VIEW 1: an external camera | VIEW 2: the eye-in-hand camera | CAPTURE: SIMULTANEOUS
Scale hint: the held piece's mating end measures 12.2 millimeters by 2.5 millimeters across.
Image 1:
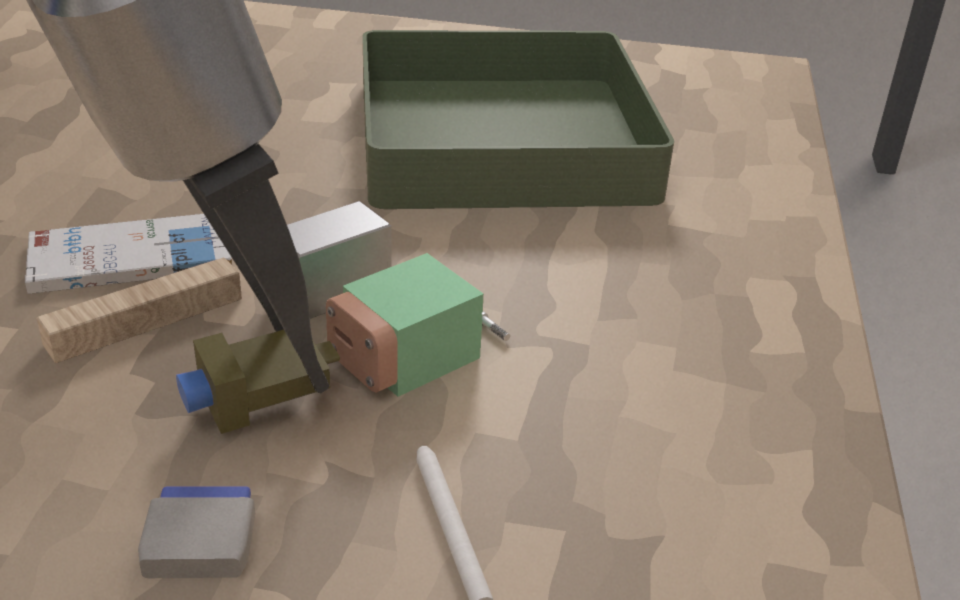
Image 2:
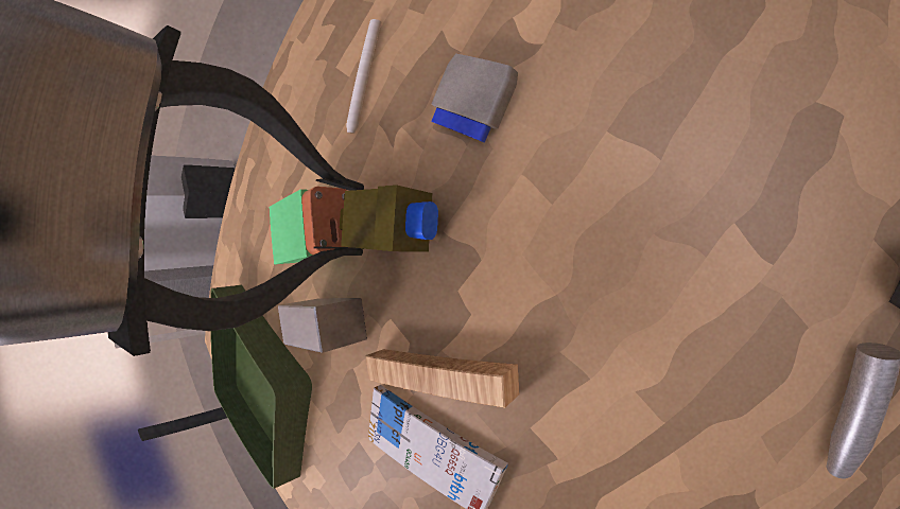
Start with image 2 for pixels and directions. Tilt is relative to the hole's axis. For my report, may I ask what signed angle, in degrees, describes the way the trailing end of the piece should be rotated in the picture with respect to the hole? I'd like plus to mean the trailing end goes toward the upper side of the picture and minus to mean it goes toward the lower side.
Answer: +12°
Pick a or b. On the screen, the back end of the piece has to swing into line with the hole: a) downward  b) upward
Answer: b
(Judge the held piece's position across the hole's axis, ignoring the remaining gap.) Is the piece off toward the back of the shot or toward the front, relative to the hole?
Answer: Toward the back
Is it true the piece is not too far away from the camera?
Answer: No
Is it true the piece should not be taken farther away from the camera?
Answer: Yes
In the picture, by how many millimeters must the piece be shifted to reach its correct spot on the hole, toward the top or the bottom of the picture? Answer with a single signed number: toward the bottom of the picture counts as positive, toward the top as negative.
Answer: +5 mm
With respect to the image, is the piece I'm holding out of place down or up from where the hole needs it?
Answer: up
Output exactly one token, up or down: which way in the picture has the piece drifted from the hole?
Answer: up
